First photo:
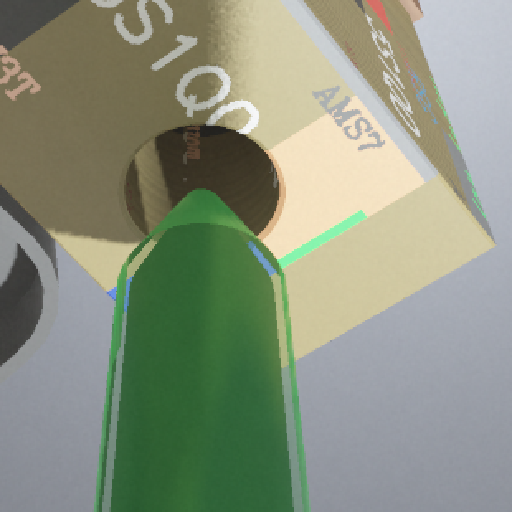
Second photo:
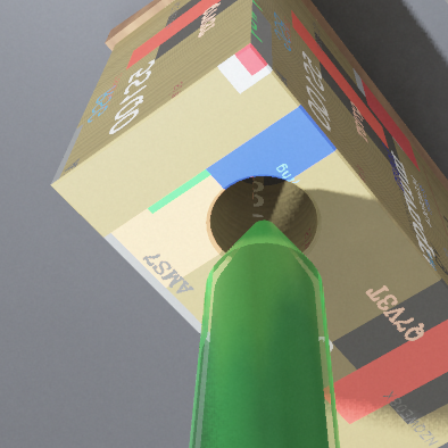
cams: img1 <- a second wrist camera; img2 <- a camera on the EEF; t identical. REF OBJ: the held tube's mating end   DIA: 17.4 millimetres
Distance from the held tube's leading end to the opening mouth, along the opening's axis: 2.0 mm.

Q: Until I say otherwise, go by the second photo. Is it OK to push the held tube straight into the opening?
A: Yes. It's lined up and straight, so slide it straight in.
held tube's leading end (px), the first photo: (201, 204)
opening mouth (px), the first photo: (201, 194)
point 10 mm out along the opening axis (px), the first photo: (202, 247)
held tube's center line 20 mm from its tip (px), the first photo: (201, 322)
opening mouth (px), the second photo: (263, 224)
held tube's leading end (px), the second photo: (264, 231)
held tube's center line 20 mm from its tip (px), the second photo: (264, 311)
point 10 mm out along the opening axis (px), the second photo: (263, 260)
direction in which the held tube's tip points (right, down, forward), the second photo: [0.00, -0.42, 0.91]
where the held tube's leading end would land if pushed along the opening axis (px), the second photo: (264, 224)
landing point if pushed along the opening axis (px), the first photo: (201, 194)
